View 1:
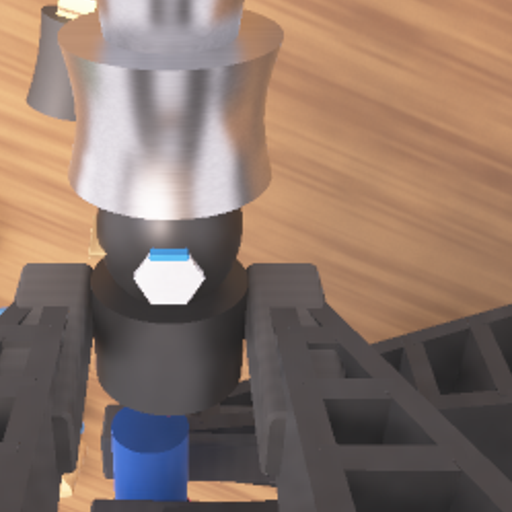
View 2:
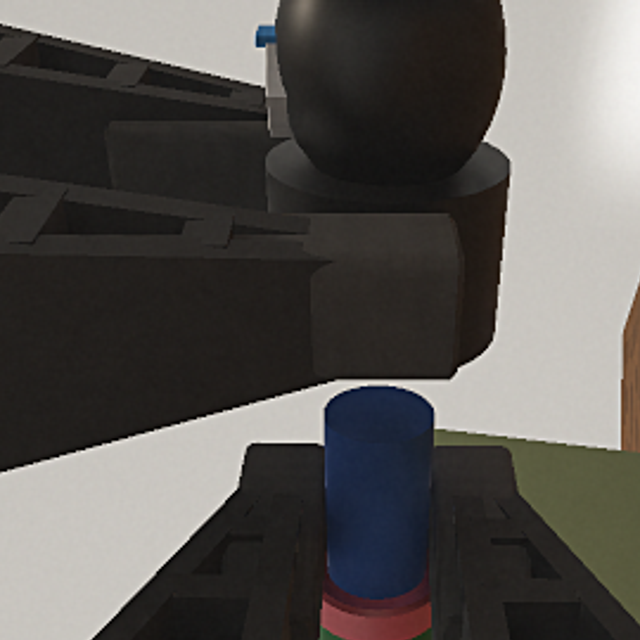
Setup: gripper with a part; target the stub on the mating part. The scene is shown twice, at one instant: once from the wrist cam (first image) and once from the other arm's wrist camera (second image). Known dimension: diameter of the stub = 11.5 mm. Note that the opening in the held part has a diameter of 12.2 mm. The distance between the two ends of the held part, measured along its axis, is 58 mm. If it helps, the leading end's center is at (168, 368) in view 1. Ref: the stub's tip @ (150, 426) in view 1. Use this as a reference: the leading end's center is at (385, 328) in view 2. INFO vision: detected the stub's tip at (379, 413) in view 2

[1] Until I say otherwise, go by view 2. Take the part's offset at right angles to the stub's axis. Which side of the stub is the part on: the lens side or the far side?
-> the lens side
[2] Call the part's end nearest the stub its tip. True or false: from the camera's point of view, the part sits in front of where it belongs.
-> True
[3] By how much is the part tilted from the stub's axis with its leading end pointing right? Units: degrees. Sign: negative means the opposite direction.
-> 0
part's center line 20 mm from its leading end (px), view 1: (169, 244)
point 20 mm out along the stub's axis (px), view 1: (148, 316)
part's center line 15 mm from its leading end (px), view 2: (387, 161)
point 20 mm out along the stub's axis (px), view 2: (381, 218)
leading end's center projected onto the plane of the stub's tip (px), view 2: (383, 427)
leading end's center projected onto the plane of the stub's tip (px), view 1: (168, 424)
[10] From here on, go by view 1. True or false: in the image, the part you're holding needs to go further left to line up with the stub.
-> True
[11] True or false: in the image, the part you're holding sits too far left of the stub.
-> False
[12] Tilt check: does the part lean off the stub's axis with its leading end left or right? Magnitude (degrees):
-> 0°
